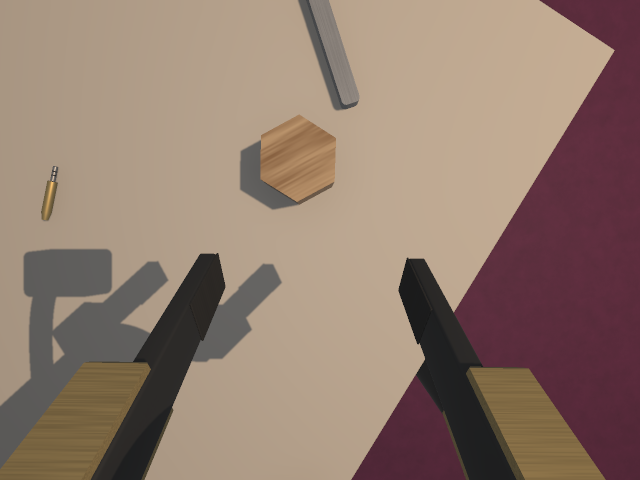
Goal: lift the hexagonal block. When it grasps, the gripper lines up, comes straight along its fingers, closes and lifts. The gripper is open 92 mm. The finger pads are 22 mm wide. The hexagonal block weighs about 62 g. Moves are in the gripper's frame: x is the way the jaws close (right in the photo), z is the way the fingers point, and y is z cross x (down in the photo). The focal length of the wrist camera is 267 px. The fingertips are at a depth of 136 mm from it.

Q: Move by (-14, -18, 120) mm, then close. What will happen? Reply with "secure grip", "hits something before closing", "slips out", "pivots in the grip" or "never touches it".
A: secure grip

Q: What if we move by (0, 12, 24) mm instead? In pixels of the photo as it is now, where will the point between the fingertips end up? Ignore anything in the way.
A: (313, 262)

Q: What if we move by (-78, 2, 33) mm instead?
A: (185, 236)

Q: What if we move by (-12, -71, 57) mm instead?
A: (294, 104)
